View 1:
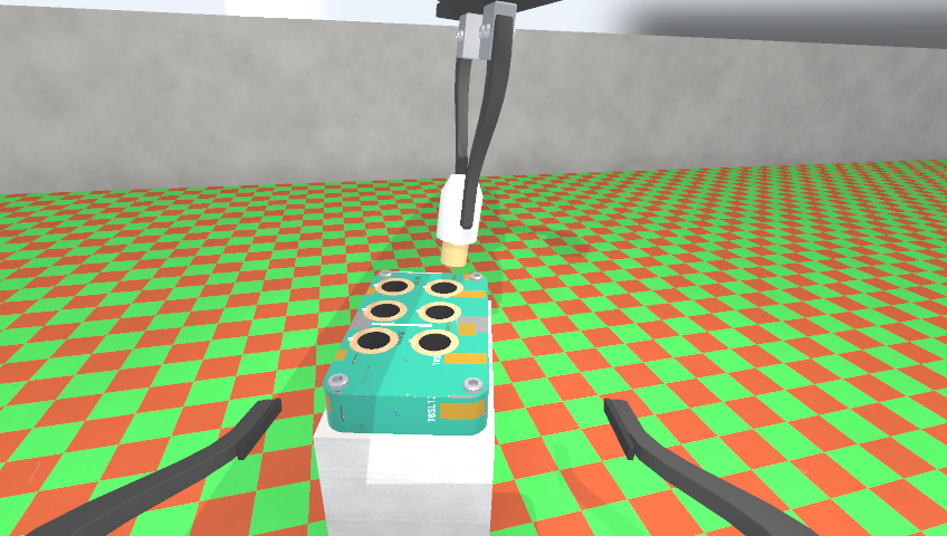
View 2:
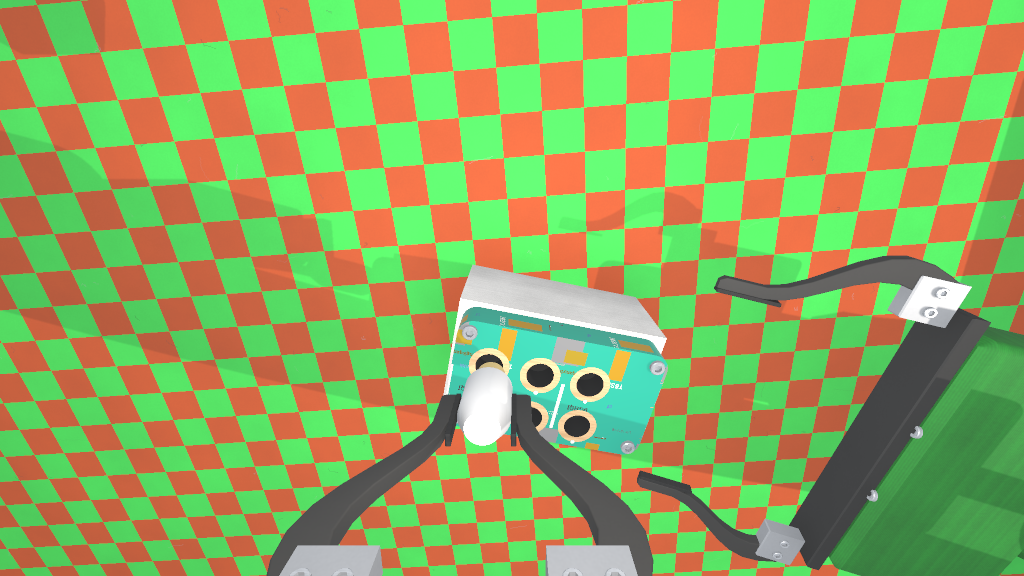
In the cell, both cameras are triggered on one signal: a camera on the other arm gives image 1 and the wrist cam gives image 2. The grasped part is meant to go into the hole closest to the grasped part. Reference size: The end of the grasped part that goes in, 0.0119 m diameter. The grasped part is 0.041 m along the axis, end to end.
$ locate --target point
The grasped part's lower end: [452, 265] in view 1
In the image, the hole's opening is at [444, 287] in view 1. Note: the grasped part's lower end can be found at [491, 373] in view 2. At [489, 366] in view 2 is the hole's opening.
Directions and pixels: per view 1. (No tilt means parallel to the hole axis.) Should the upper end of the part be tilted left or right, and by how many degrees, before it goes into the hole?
Left, 7 degrees
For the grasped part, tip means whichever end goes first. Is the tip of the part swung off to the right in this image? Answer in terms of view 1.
No.
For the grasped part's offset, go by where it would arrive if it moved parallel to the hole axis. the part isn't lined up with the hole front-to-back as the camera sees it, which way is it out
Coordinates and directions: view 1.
forward, toward the camera
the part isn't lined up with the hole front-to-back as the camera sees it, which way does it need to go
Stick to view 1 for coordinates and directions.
back, away from the camera
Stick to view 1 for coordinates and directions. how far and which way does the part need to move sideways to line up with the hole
4.1 mm left
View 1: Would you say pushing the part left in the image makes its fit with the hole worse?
No
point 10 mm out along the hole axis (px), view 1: [443, 268]
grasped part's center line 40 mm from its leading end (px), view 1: [463, 180]
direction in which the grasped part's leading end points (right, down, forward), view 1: [-0.14, 0.91, 0.39]
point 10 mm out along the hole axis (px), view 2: [487, 378]
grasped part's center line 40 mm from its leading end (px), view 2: [482, 427]
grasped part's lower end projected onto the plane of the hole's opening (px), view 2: [493, 358]
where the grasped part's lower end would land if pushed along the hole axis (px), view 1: [452, 289]
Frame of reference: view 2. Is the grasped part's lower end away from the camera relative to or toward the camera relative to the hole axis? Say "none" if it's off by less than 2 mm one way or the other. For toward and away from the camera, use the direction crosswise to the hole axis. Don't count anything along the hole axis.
toward
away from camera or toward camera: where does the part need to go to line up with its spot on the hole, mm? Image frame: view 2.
away from camera, 4.1 mm
